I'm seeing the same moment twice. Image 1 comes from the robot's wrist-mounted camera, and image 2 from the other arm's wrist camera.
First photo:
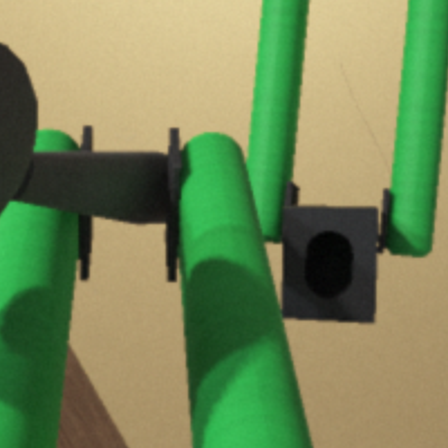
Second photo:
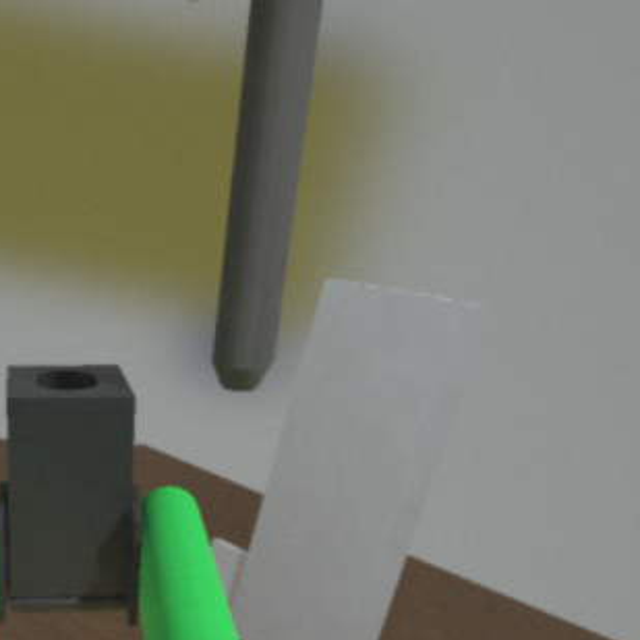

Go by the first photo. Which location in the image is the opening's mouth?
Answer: (328, 264)

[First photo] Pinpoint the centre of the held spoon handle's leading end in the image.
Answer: (211, 193)

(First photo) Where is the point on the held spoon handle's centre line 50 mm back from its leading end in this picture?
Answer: (157, 189)

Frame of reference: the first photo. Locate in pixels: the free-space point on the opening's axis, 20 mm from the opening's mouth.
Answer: (324, 271)

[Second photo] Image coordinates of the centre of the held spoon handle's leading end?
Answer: (240, 385)

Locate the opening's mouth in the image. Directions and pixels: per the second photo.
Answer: (66, 380)

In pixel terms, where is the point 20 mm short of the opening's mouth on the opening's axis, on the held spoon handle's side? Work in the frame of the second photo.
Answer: (67, 261)

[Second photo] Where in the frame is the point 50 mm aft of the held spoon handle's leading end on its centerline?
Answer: (284, 26)

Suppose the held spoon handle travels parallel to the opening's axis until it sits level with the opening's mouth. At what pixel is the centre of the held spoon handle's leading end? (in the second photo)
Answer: (239, 399)

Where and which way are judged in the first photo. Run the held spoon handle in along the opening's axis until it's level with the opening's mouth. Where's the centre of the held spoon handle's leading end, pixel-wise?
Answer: (213, 193)

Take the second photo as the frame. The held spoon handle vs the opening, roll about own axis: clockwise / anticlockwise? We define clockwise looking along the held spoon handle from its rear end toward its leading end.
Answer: Clockwise

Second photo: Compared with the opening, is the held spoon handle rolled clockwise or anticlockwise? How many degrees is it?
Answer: Clockwise, 26.6 degrees

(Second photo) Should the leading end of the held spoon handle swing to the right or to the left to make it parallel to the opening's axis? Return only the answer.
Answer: Right

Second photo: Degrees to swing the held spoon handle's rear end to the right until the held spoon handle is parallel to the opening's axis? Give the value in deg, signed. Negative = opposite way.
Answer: -1.9

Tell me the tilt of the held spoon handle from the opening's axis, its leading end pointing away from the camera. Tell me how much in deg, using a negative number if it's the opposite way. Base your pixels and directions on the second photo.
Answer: 0.7

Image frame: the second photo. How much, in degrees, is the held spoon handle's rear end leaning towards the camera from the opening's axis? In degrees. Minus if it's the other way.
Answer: 0.7

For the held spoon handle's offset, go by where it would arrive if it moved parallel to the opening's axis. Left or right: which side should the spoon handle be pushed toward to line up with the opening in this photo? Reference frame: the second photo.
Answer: left

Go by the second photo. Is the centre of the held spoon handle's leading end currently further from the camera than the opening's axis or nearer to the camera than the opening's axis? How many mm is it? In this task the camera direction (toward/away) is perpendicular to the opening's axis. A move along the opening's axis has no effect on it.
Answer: Nearer, 11.4 mm

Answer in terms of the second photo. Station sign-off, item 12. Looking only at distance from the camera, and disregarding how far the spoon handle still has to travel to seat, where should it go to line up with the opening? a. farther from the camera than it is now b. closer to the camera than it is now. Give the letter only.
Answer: a

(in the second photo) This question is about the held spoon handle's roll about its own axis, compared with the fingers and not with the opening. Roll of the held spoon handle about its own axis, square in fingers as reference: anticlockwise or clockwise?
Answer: Clockwise

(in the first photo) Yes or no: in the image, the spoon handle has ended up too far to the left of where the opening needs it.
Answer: Yes

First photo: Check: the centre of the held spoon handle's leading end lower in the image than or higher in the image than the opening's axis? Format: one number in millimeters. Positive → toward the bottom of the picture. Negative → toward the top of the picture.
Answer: -16.2
